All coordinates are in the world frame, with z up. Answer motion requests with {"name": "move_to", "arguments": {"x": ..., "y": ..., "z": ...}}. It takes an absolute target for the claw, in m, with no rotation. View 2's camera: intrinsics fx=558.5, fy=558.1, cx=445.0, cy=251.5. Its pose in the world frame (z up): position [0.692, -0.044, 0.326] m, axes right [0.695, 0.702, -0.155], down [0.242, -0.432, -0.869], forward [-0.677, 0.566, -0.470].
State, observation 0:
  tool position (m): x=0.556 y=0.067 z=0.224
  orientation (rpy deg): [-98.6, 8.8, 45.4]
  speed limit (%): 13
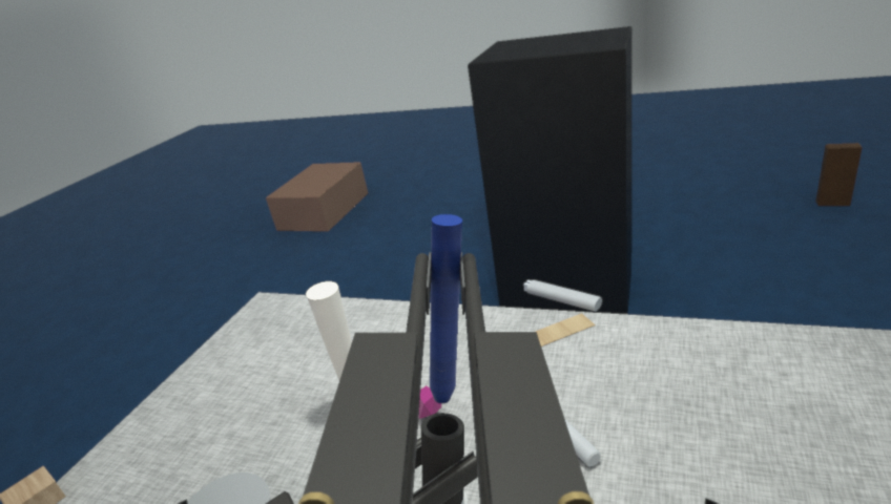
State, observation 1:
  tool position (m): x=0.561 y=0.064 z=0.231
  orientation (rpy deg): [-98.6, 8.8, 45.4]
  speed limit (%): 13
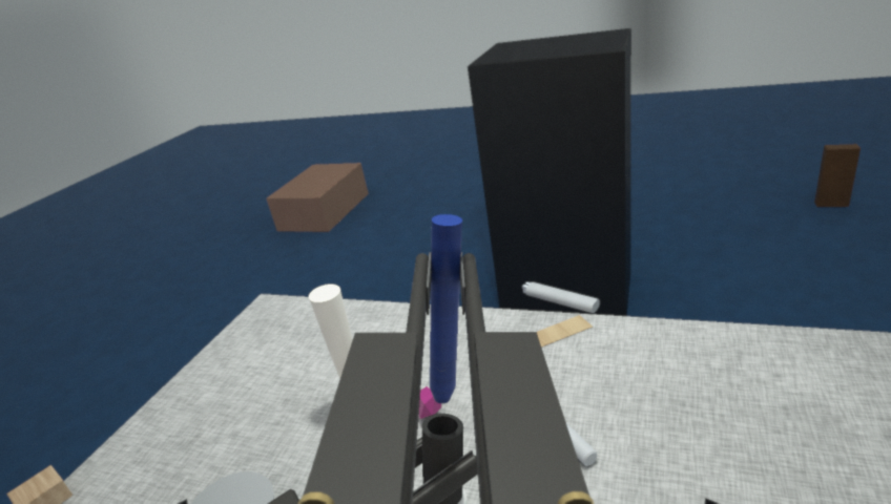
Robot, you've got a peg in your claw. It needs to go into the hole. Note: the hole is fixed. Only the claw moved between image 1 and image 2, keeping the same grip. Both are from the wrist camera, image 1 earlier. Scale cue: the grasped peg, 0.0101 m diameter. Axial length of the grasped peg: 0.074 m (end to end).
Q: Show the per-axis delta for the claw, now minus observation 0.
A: x=0.005 y=-0.003 z=0.007
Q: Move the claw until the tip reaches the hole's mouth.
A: {"name": "move_to", "arguments": {"x": 0.560, "y": 0.062, "z": 0.218}}
